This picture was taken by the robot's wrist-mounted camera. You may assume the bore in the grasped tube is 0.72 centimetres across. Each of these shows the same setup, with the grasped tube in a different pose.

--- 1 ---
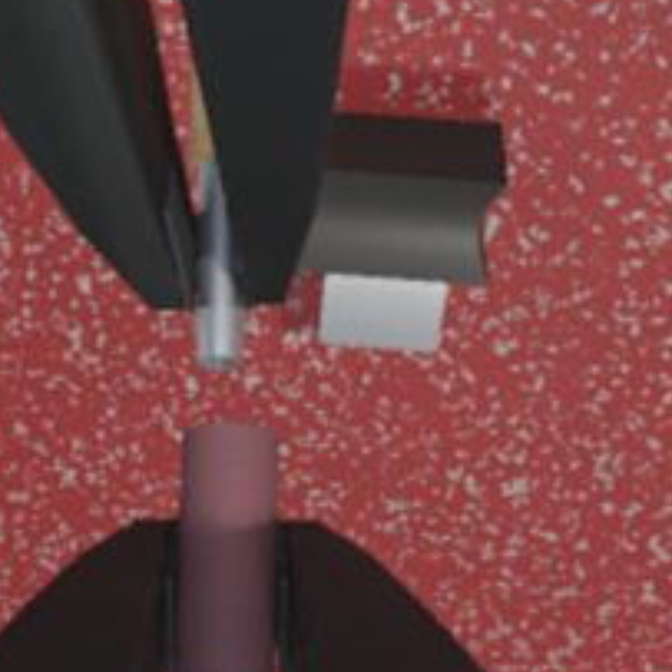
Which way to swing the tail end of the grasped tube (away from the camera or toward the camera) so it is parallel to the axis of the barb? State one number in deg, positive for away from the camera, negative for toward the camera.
-1
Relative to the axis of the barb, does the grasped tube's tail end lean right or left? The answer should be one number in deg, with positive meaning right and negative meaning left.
-1
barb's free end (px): [219, 363]
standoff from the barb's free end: 7.9 mm

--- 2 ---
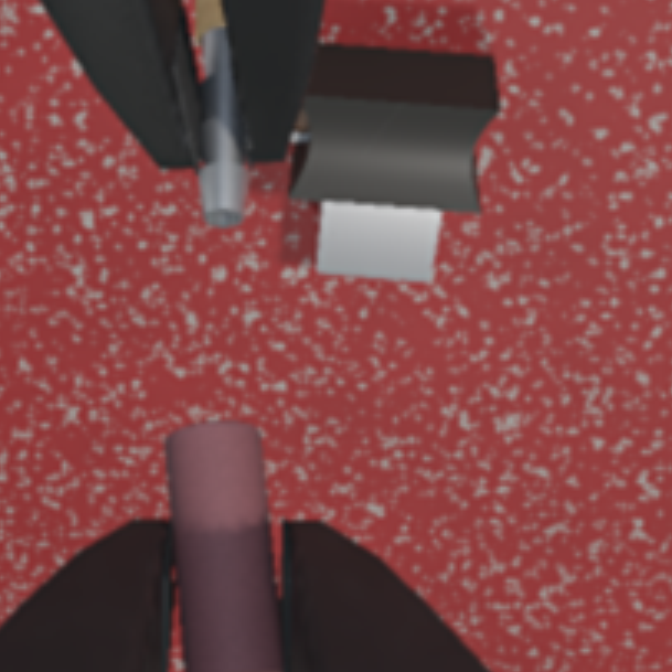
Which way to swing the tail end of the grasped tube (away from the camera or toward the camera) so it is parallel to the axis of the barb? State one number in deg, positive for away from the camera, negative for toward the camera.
0
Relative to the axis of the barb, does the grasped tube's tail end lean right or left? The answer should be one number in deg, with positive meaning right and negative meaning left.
6
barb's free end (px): [223, 218]
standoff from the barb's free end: 29.6 mm

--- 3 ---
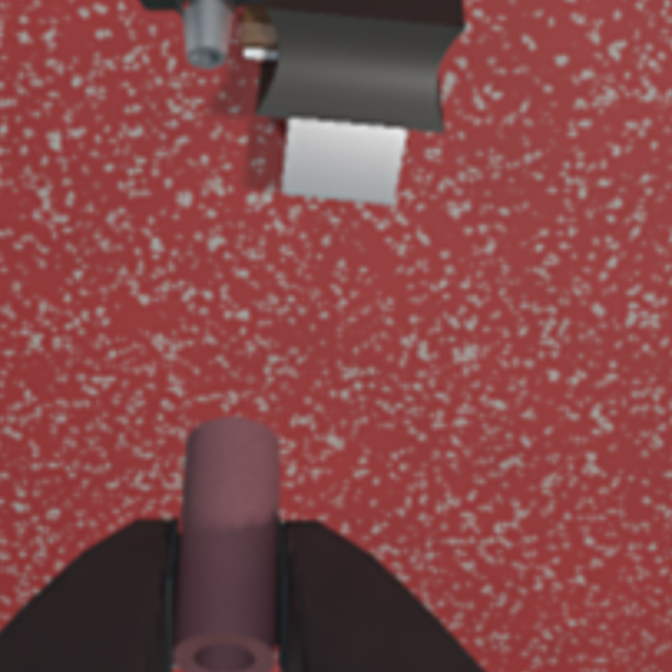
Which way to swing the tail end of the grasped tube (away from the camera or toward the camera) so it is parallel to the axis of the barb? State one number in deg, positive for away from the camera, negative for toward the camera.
18
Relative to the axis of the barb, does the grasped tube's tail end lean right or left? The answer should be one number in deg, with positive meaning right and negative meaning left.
-2
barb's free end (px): [206, 57]
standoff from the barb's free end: 51.5 mm

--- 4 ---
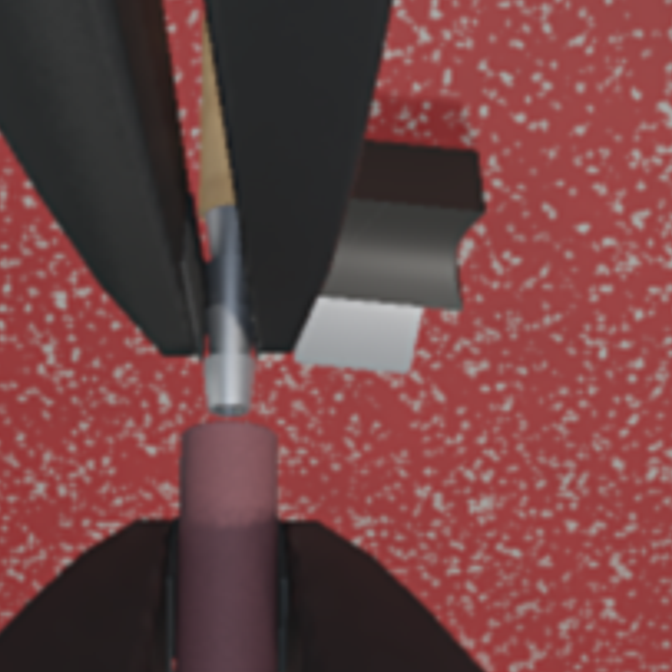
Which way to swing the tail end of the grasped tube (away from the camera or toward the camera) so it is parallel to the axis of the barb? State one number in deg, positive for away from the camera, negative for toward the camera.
0
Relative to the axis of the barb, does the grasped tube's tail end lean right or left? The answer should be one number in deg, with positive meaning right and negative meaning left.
0
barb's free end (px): [229, 410]
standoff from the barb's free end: 3.3 mm

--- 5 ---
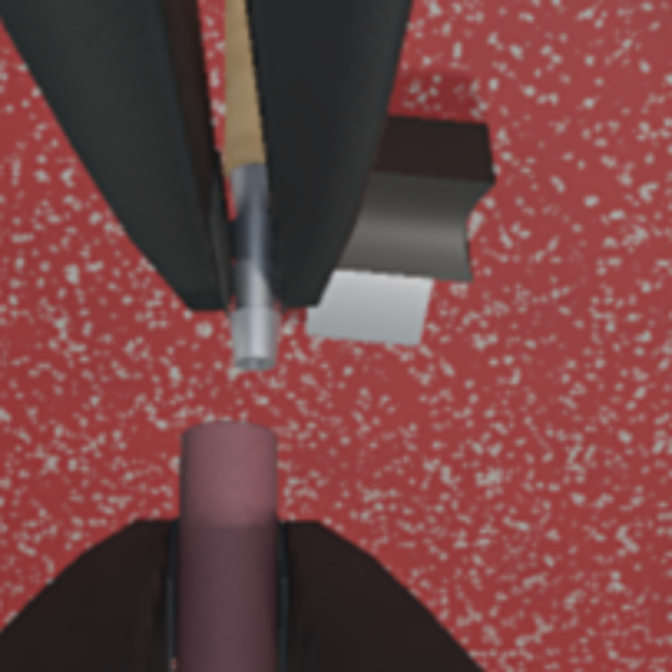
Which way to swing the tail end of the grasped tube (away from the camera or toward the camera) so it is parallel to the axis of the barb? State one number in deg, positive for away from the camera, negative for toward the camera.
0
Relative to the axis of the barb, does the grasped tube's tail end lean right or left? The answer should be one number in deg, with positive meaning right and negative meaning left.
0
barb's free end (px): [255, 364]
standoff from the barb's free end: 10.2 mm

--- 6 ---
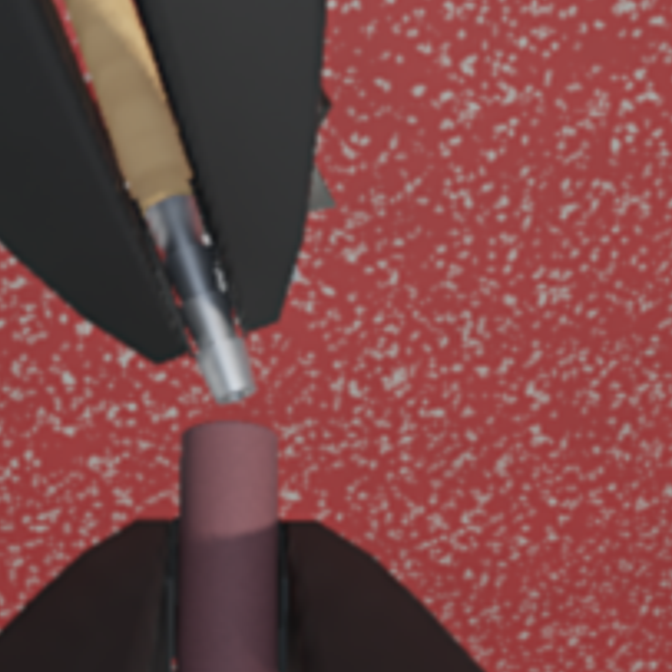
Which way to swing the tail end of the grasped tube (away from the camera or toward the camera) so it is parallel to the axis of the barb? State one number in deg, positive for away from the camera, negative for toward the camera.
6
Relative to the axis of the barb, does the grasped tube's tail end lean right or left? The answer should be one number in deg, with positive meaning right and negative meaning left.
-19
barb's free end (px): [236, 395]
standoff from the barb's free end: 4.6 mm

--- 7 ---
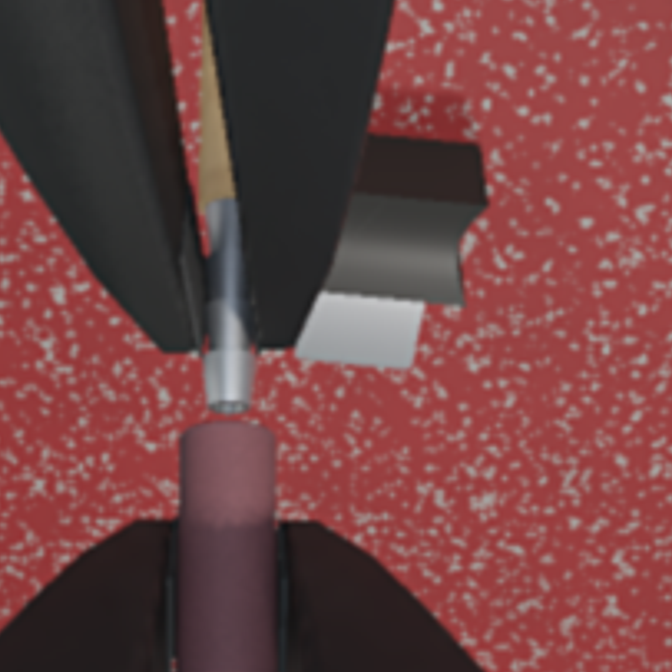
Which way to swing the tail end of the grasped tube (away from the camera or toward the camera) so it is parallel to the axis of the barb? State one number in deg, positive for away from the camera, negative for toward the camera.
1
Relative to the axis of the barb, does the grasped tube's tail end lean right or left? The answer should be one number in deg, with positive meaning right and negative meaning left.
0
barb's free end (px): [229, 407]
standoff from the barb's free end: 2.5 mm
